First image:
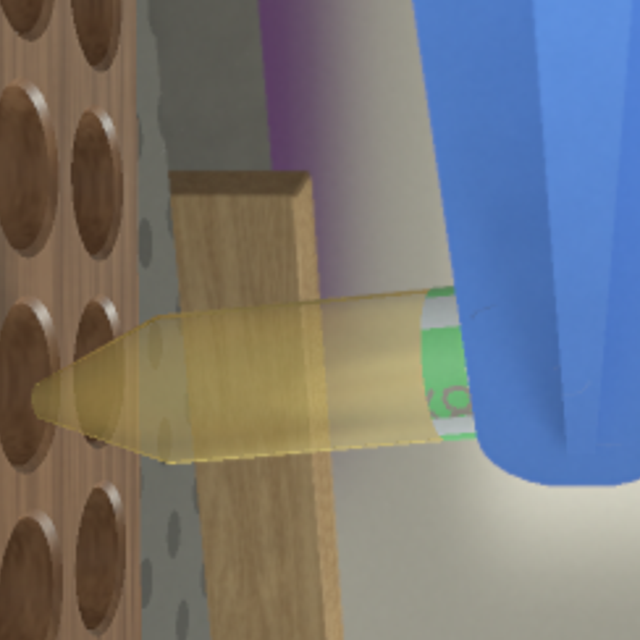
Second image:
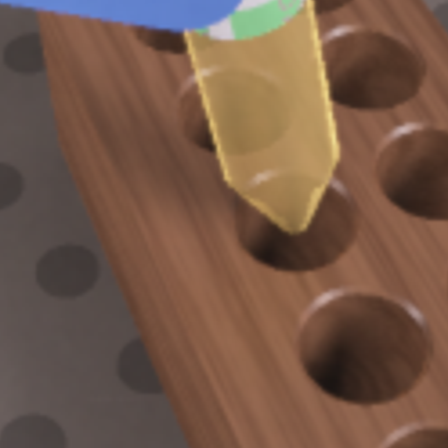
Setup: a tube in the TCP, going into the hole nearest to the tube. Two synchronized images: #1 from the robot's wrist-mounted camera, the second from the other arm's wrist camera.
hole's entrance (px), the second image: (294, 218)
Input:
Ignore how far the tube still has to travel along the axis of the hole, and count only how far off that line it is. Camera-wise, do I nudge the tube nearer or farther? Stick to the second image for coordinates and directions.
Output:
farther
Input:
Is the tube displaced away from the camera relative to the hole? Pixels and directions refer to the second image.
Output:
No
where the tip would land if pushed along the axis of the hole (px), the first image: (26, 400)
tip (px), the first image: (41, 400)
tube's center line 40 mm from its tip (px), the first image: (363, 371)
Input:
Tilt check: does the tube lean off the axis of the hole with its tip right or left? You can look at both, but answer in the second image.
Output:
right
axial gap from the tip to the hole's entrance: 1.7 mm
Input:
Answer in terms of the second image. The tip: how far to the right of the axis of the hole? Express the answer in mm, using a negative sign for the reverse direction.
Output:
0.1
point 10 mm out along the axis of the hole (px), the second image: (295, 180)
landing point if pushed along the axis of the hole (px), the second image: (294, 228)
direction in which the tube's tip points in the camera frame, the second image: [0.18, 0.67, 0.72]
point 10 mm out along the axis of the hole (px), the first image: (112, 384)
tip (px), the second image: (294, 221)
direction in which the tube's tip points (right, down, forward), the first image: [-0.99, 0.09, 0.12]
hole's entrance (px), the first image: (29, 384)
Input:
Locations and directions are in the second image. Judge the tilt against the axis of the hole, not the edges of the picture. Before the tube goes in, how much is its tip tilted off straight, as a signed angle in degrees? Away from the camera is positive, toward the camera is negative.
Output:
-2°
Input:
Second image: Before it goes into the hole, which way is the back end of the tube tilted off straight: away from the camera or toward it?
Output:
The back end is tilted 2° away from the camera.
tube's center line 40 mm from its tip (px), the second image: (253, 42)
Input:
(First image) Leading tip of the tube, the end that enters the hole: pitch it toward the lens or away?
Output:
Toward the lens
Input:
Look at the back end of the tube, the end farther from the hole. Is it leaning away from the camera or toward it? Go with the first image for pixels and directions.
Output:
Toward it
